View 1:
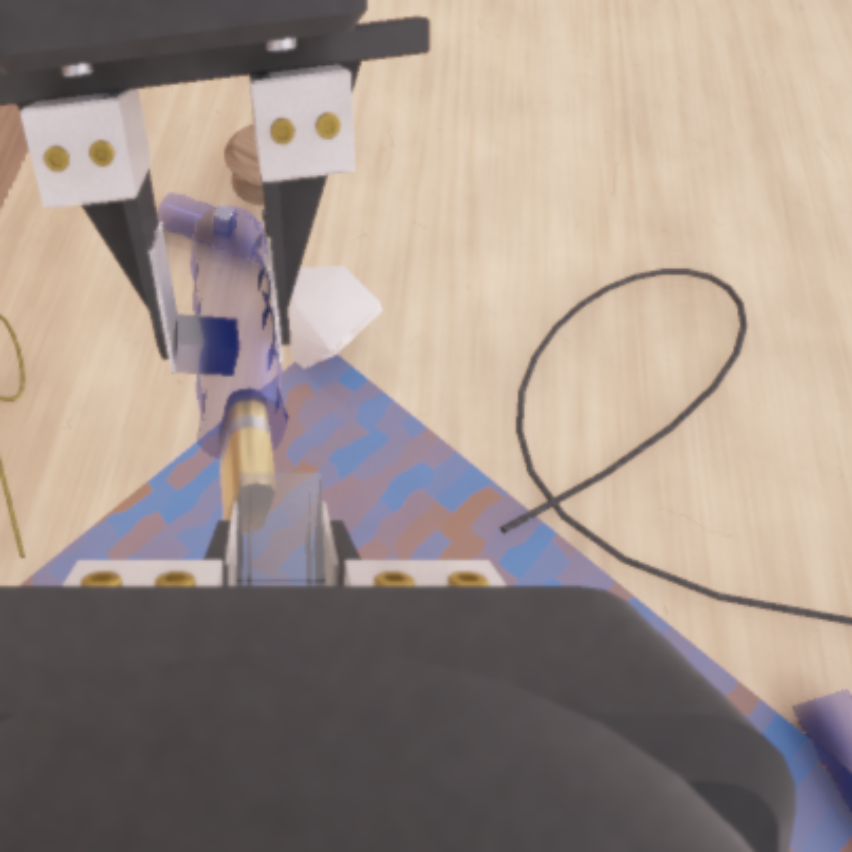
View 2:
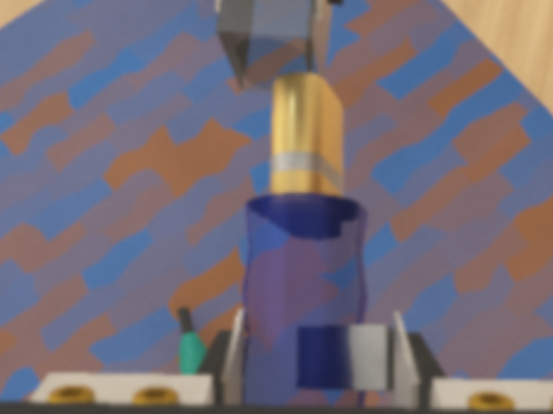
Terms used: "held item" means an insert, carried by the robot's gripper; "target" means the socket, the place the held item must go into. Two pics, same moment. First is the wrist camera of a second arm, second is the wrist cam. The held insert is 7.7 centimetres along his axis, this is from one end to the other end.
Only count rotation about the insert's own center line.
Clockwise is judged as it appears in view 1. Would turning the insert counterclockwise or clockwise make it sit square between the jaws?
counterclockwise
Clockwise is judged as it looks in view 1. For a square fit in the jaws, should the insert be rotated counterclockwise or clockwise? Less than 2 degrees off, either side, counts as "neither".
counterclockwise
